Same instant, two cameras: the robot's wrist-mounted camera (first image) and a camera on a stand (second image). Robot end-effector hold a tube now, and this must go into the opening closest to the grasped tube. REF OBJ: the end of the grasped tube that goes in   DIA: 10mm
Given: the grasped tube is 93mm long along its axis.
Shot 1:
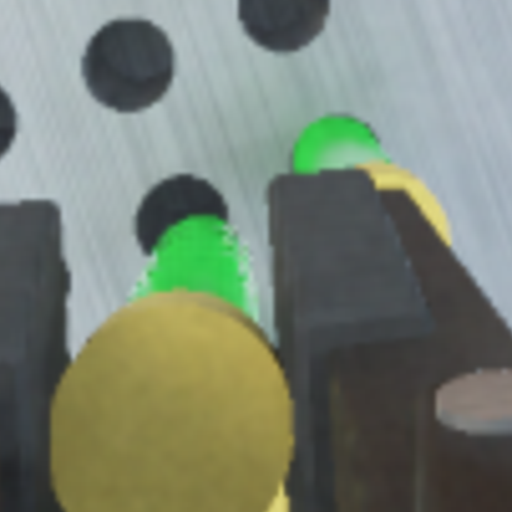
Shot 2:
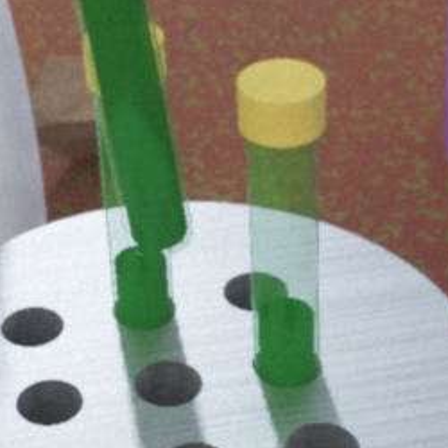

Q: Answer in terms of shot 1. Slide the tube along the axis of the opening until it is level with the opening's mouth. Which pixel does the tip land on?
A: (201, 223)
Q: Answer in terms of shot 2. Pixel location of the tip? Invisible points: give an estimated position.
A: (161, 239)
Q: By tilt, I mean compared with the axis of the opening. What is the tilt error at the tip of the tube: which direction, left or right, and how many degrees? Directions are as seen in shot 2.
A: Right, 6°
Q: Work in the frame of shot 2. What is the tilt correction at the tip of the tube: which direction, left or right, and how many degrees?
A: Left, 6°
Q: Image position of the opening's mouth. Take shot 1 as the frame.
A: (182, 223)
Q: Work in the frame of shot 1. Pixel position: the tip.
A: (201, 268)
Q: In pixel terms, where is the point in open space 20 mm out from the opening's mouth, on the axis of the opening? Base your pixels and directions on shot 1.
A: (180, 256)
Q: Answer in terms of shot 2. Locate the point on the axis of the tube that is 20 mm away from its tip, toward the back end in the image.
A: (138, 127)
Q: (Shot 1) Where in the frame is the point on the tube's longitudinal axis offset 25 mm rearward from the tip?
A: (196, 294)
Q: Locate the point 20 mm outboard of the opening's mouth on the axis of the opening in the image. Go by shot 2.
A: (161, 282)
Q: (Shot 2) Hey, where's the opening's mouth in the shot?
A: (168, 383)
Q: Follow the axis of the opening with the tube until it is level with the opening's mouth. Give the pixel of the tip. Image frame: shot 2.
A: (170, 374)
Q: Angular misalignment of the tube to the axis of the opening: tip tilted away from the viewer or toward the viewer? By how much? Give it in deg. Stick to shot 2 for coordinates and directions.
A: 0°
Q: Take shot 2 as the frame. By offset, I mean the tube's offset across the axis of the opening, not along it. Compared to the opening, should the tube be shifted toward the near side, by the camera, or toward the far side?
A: Toward the near side, 2.1 mm.
